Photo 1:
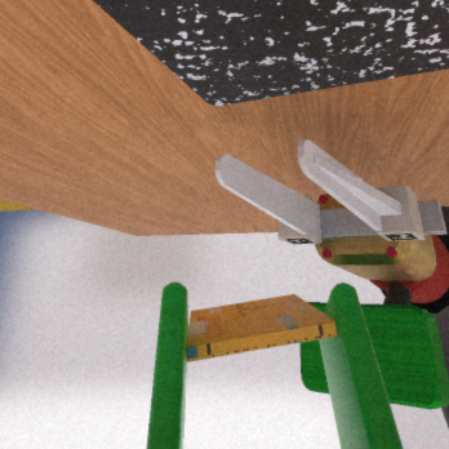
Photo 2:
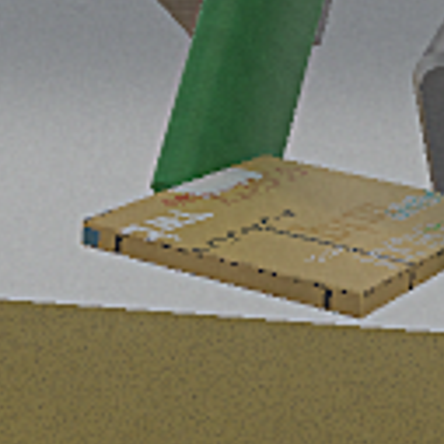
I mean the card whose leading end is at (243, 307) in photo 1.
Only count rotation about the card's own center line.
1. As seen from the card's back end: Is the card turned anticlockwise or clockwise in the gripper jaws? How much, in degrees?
Anticlockwise, 8 degrees
